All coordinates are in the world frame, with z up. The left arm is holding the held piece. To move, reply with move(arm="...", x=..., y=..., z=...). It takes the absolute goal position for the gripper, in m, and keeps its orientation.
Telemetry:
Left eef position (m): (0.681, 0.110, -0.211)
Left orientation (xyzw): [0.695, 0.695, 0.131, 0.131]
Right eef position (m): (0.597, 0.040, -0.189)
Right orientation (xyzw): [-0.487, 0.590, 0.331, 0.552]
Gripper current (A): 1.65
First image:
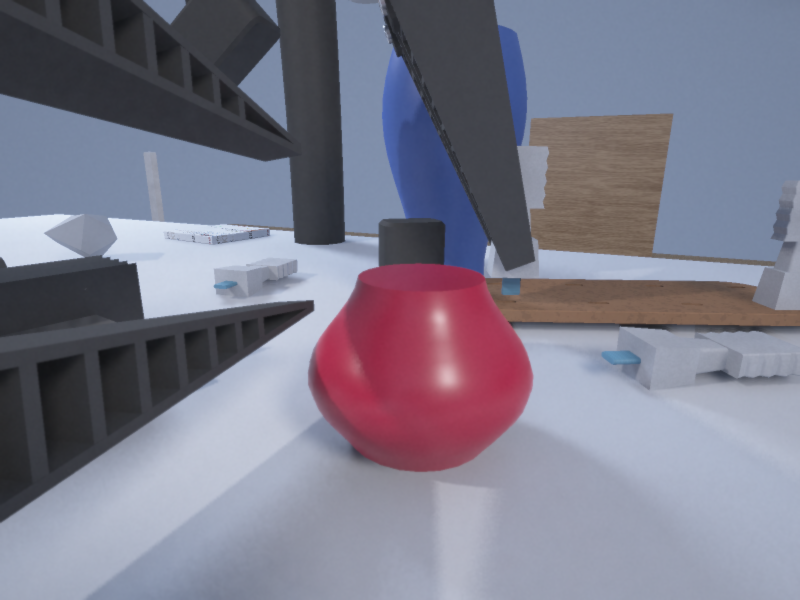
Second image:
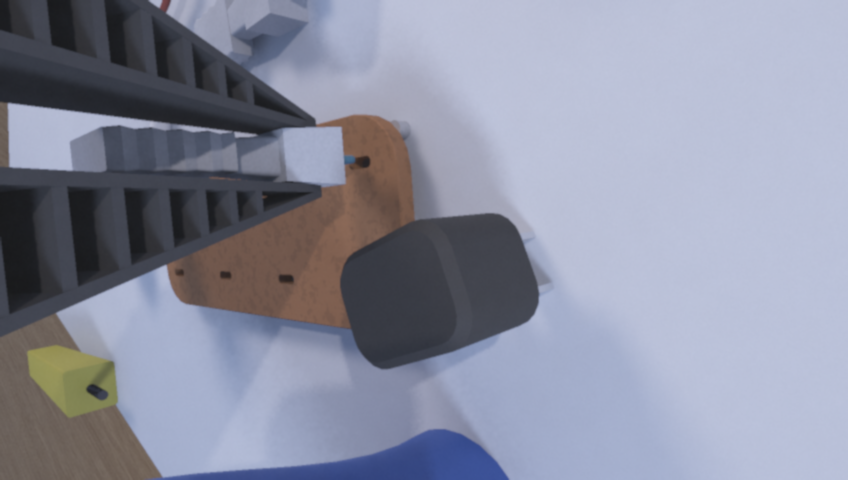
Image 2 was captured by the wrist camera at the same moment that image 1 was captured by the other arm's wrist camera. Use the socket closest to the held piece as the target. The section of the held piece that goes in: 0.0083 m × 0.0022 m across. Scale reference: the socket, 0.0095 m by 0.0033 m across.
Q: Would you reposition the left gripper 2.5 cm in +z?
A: move(arm="left", x=0.681, y=0.110, z=-0.186)
